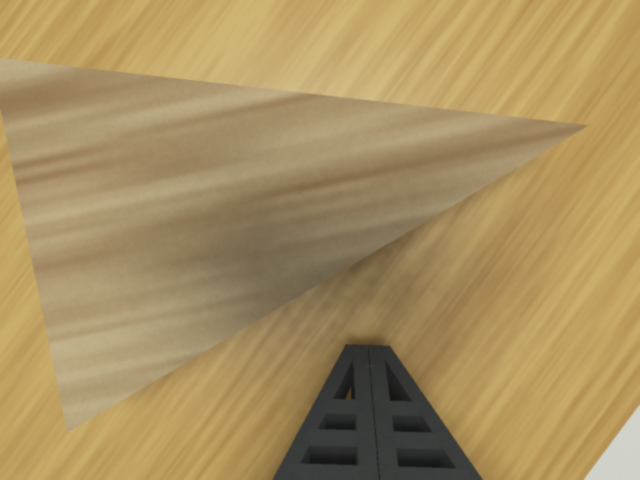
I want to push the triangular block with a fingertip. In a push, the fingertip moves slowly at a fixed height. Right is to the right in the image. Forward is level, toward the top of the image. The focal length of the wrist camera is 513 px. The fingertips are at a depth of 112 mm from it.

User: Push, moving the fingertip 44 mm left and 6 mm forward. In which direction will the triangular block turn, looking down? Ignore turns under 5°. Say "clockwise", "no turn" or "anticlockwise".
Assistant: clockwise
